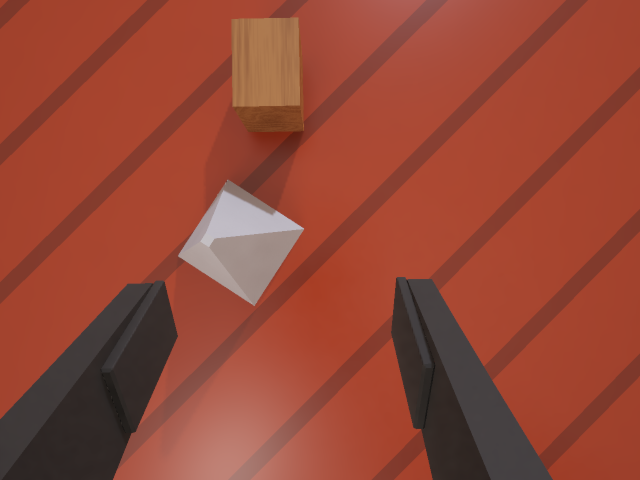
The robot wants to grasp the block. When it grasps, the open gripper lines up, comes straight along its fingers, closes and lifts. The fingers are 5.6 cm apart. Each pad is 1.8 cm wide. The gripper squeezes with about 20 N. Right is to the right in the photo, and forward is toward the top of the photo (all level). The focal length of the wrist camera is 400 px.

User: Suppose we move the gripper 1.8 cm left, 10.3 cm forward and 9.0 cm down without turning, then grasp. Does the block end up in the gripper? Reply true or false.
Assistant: true

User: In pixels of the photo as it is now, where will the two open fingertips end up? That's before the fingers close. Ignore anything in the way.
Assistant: (205, 67) and (321, 65)

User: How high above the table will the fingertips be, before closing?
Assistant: 2.9 cm

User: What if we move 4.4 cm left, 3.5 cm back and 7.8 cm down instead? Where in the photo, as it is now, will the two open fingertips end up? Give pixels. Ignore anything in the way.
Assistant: (138, 360) and (264, 358)

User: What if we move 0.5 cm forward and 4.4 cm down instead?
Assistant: (217, 277) and (371, 274)
